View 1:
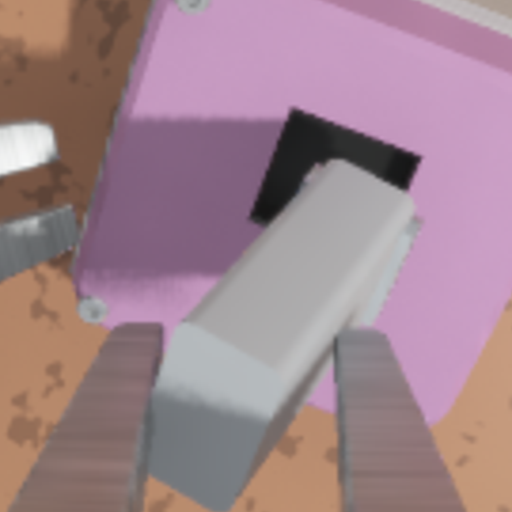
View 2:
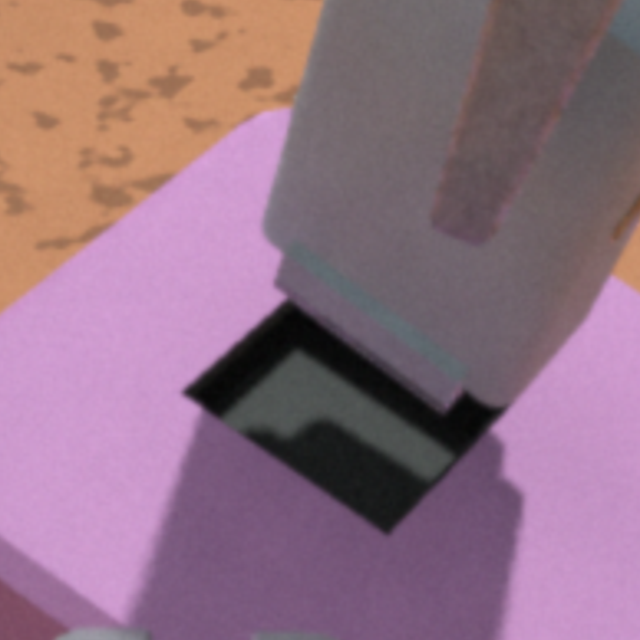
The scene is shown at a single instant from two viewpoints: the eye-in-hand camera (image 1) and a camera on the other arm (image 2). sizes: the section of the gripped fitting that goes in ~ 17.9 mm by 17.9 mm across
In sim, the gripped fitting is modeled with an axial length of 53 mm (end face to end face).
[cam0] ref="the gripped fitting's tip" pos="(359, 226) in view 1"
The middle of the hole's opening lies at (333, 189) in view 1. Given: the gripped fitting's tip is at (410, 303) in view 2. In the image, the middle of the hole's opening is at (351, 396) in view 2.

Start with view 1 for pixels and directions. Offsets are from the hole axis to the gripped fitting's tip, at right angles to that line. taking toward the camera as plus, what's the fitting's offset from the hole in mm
-1.0 mm
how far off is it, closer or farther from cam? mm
farther, 1.0 mm
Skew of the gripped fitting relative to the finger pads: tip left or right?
Right
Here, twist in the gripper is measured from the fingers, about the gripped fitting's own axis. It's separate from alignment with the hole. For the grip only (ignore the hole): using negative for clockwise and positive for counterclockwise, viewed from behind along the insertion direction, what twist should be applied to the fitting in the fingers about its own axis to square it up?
18°
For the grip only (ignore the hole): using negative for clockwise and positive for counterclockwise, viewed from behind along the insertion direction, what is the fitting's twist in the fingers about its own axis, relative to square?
-18°
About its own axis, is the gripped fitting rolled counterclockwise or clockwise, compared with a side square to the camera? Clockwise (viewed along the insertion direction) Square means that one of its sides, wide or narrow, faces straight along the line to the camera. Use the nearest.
Counterclockwise
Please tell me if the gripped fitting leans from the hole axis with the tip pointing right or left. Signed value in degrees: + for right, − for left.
15
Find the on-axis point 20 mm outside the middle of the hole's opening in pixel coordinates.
(318, 252)
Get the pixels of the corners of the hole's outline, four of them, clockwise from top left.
(294, 111), (417, 158), (370, 262), (253, 218)
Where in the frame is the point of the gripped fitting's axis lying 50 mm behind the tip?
(215, 407)
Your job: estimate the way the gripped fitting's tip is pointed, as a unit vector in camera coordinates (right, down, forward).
[0.40, -0.46, 0.79]
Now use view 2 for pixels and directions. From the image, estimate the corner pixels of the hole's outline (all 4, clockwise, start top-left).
(191, 393), (320, 277), (506, 400), (385, 526)
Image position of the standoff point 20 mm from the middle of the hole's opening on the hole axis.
(415, 234)
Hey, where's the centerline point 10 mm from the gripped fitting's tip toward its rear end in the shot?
(435, 242)
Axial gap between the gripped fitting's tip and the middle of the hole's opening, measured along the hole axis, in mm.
8.2 mm
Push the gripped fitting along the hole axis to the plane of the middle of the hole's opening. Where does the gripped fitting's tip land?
(385, 366)
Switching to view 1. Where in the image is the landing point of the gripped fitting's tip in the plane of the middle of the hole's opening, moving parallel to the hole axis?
(364, 201)
